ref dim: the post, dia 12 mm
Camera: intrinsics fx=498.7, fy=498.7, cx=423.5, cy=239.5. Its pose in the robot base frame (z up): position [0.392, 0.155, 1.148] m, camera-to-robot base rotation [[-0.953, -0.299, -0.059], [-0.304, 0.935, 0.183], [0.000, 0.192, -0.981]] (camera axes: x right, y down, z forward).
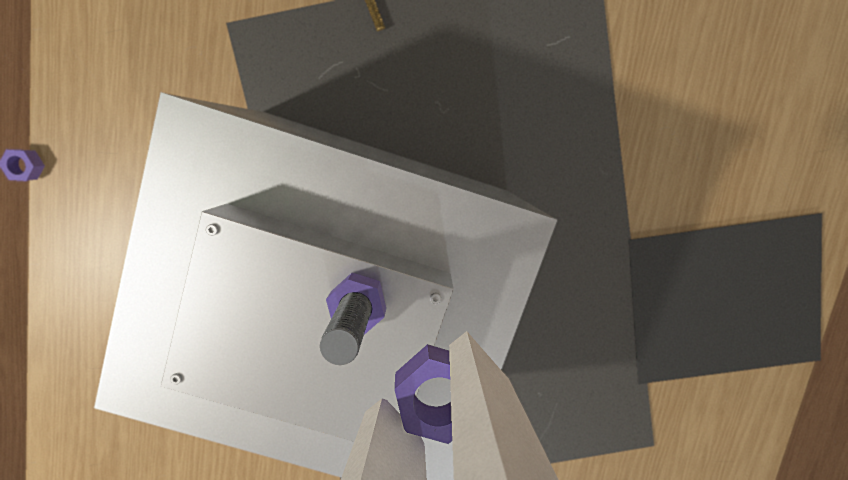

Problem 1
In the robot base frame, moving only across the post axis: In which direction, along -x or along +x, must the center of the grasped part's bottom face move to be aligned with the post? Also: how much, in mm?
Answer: +x, 27.5 mm

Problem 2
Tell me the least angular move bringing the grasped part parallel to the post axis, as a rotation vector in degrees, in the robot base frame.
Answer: [-3, 1, 0]

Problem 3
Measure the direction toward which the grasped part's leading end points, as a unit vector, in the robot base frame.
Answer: [0.02, 0.06, -1.00]

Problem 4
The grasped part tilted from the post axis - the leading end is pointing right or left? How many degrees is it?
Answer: Left, 1.3 degrees

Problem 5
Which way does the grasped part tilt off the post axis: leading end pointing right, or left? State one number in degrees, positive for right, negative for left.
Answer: -1.3

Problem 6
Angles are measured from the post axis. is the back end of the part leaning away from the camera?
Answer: no
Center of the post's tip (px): (339, 347)
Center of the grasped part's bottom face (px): (436, 383)
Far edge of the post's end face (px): (336, 365)
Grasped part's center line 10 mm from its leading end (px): (438, 401)
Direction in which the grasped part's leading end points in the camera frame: [-0.03, -0.15, 0.99]
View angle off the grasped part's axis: 24.6 degrees
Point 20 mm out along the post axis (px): (325, 379)
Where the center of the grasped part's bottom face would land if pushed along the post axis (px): (434, 354)
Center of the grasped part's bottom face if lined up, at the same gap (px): (327, 376)
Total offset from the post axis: 28.2 mm
